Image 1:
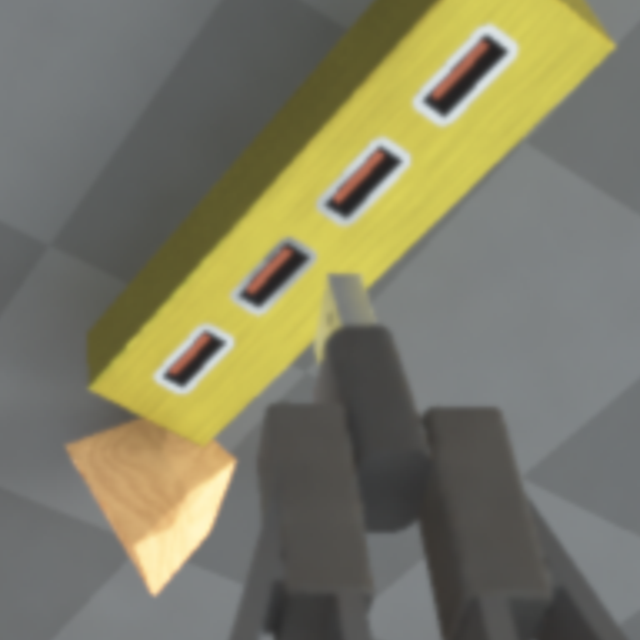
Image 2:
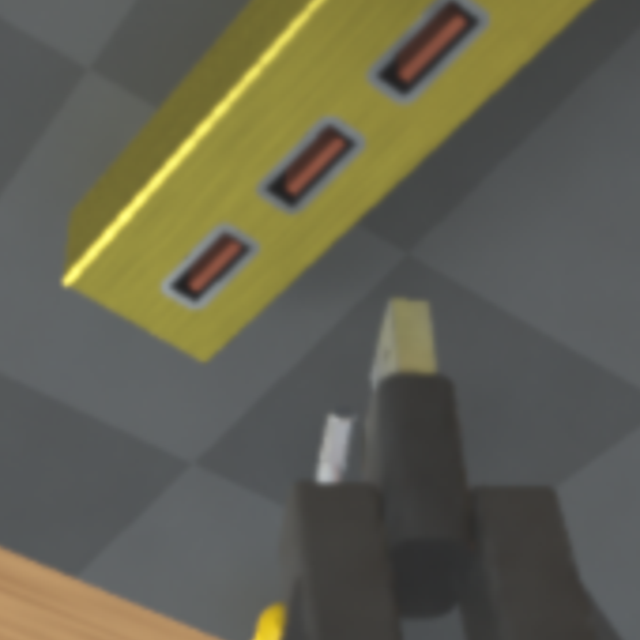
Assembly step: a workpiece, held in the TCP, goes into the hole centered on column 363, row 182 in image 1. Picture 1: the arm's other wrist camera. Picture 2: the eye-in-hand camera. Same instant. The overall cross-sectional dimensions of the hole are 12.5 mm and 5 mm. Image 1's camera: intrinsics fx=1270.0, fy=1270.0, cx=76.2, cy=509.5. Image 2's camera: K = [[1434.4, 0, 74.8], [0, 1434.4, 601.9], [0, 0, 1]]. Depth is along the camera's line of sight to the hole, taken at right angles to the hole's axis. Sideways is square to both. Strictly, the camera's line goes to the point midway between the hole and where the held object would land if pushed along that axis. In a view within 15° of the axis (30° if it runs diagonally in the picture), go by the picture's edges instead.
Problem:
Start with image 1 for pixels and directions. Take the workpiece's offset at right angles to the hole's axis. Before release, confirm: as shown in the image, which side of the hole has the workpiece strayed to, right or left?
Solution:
Left

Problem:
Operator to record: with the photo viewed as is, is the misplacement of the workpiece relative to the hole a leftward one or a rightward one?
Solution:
Leftward

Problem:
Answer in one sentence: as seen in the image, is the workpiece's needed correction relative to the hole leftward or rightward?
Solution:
Its needed correction is rightward.

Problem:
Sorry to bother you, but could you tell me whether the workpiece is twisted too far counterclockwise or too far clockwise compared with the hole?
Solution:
Counterclockwise

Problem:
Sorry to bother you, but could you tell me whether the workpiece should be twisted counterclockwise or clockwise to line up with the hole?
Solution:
Clockwise

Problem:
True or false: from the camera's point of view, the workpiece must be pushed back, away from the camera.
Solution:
True
